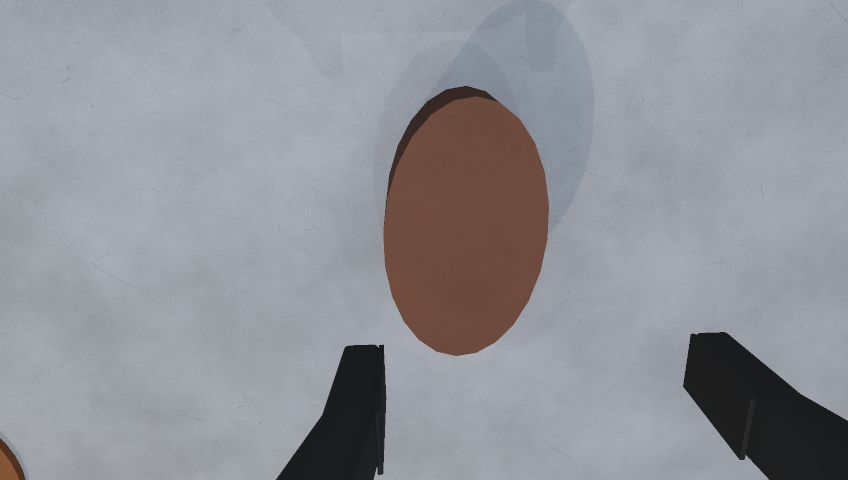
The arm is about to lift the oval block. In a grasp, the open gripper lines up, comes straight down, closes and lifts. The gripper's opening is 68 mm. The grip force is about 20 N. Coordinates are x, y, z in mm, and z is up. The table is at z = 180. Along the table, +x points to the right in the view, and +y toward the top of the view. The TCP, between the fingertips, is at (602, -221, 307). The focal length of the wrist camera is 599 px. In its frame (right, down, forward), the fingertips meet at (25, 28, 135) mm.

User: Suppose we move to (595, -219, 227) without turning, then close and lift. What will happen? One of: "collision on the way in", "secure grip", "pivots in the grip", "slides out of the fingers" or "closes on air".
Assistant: closes on air
